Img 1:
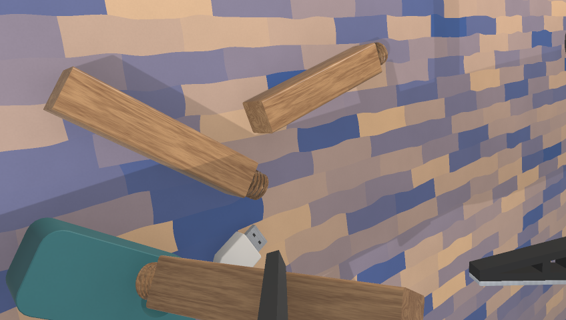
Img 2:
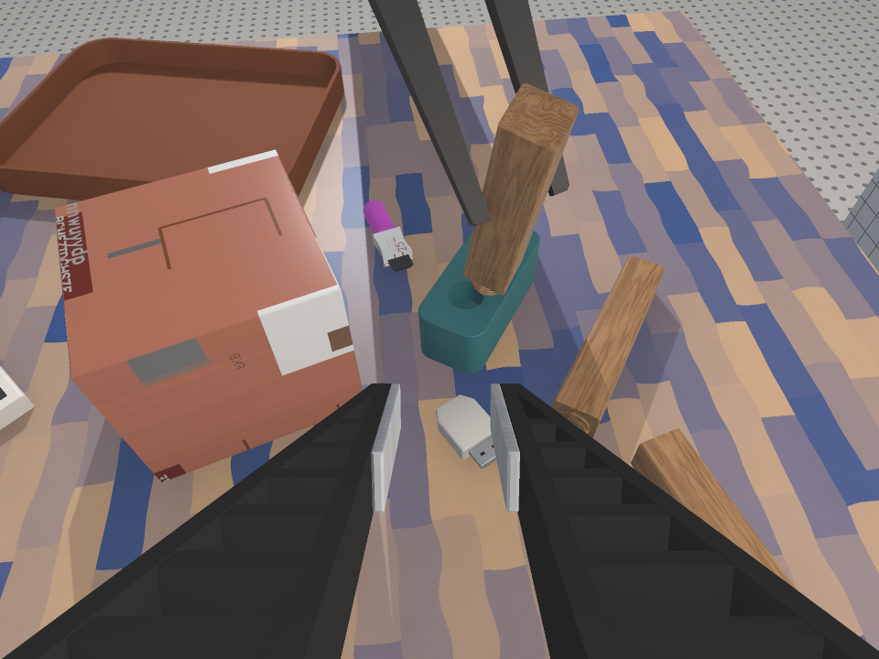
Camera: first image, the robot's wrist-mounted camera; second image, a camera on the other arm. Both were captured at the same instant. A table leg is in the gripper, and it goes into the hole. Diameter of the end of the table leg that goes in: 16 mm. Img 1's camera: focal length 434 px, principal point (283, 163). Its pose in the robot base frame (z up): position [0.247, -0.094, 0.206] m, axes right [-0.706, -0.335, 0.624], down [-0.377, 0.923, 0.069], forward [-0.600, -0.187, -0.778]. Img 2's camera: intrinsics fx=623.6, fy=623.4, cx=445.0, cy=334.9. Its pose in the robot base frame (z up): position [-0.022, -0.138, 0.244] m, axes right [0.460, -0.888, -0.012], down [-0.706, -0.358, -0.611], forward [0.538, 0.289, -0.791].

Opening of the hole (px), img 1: (160, 298)
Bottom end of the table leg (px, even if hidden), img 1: (150, 280)
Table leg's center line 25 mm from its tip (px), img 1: (192, 288)
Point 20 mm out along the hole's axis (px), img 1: (180, 313)
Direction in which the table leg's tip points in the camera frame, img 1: [-0.82, 0.04, 0.57]
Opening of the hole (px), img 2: (465, 295)
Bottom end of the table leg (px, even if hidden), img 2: (488, 280)
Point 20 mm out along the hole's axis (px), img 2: (466, 264)
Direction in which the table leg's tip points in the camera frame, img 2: [-0.07, 0.35, 0.93]
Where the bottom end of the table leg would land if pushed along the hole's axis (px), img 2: (487, 286)
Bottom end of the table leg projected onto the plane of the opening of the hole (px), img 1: (146, 278)

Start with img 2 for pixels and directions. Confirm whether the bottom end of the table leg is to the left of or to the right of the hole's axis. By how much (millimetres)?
Right, 10.0 mm

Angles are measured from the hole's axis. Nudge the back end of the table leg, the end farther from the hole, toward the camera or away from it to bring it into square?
Away from it

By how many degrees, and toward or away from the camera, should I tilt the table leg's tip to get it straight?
17 degrees, toward the camera.

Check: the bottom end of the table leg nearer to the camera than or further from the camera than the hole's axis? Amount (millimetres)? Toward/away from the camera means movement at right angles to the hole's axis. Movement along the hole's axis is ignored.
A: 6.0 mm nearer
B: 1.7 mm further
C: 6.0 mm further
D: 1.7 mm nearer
C

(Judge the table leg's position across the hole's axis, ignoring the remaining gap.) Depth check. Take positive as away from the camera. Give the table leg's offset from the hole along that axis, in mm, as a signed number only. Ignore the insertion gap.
+6.0

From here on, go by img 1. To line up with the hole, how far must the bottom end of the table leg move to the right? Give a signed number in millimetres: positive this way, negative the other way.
5.7

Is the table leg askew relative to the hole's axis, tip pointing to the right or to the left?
Left
